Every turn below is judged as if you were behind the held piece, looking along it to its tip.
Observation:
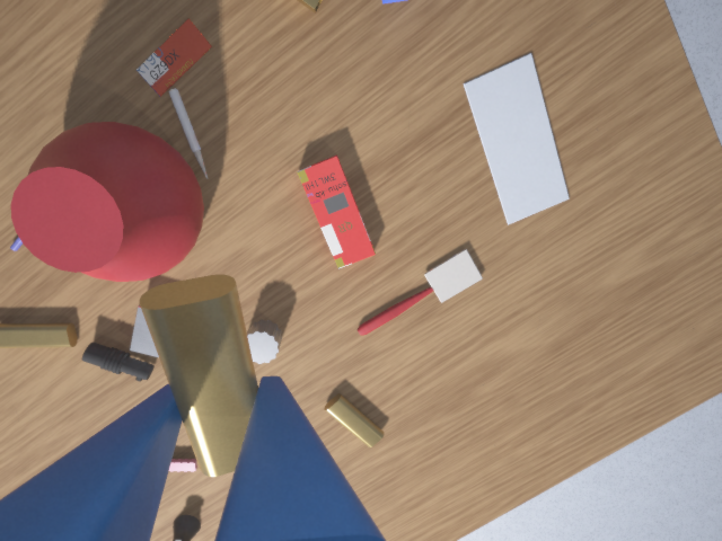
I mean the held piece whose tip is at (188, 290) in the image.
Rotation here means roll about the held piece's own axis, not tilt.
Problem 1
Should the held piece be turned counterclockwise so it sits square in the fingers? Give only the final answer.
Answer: yes
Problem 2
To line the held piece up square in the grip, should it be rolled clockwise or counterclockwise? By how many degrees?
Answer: counterclockwise, 16°
